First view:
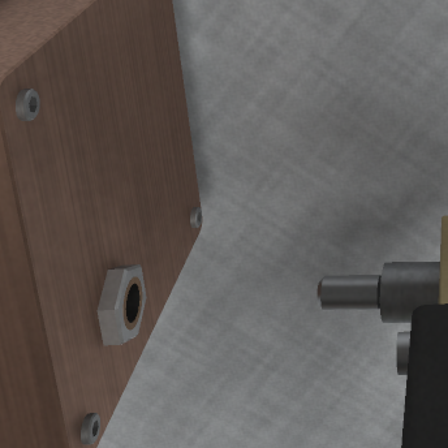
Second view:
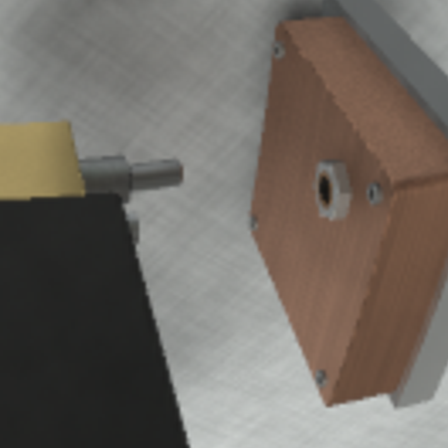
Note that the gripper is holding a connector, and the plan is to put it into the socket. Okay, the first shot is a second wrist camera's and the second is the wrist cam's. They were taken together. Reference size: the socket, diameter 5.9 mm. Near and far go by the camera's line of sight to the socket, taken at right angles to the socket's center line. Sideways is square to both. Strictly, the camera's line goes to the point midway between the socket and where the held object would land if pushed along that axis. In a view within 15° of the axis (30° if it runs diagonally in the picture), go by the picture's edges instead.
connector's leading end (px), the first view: [319, 292]
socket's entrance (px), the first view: [132, 303]
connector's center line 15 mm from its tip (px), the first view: [408, 291]
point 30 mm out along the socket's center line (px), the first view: [322, 292]
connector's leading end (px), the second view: [180, 172]
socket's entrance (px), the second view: [325, 190]
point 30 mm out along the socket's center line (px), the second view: [177, 208]
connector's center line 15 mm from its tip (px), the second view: [104, 181]
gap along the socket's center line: 28 mm
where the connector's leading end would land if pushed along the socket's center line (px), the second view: [318, 156]
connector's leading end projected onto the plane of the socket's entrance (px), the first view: [148, 302]
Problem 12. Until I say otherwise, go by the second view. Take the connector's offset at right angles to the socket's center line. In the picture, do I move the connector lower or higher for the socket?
Move it lower in the picture.
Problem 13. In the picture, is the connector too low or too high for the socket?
It's too high in the picture.
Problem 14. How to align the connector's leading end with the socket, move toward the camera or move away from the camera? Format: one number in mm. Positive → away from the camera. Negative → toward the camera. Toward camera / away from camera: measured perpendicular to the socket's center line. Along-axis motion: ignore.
-2
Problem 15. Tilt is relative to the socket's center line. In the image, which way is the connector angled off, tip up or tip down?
Tip up
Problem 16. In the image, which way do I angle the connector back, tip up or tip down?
Tip down
